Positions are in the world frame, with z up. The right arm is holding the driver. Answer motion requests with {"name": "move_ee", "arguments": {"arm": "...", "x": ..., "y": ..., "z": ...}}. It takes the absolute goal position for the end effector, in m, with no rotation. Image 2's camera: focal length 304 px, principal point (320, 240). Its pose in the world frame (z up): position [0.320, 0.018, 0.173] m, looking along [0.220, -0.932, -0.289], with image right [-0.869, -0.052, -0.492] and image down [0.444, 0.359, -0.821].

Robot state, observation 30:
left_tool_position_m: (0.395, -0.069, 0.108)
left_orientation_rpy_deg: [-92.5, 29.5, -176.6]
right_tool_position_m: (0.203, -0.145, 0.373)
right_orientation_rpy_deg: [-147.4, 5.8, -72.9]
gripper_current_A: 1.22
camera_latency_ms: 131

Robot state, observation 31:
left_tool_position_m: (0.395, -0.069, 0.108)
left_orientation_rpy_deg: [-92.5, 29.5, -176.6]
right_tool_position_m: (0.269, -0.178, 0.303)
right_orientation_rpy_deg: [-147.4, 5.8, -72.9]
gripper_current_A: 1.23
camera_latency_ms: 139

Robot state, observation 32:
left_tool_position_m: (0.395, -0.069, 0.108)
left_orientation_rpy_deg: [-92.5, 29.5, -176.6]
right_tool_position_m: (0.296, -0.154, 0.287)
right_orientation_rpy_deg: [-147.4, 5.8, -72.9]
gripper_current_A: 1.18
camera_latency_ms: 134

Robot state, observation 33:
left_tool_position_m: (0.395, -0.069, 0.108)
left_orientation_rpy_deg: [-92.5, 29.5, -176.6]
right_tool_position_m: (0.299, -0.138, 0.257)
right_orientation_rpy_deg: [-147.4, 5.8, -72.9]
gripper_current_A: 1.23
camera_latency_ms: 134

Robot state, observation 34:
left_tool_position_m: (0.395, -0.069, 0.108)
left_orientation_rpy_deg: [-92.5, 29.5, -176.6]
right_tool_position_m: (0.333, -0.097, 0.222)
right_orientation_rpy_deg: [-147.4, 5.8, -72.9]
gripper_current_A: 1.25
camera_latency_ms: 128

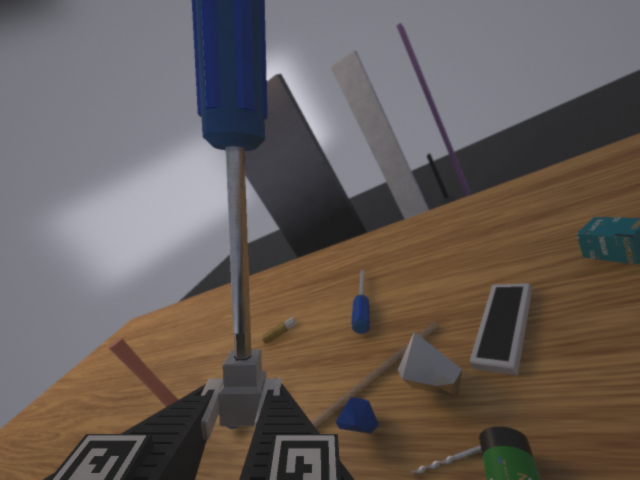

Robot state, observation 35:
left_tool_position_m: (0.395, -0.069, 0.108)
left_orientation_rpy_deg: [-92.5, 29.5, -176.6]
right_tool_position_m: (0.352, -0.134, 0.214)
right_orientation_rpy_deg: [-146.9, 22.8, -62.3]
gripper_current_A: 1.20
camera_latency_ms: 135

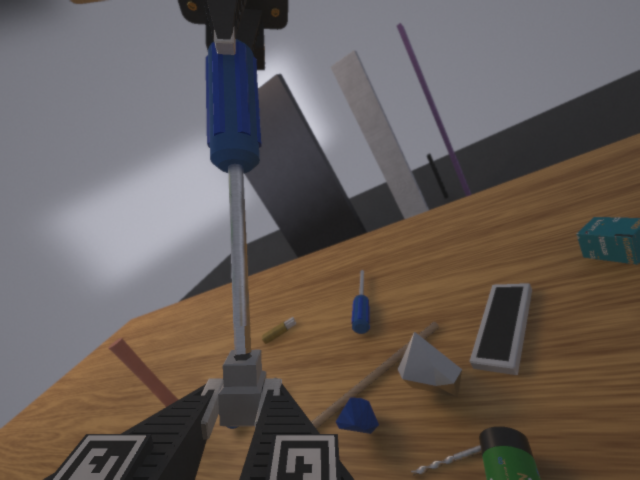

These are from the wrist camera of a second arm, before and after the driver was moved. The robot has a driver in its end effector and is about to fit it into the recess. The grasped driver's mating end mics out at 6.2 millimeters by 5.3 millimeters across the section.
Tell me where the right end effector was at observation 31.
(0.269, -0.178, 0.303)
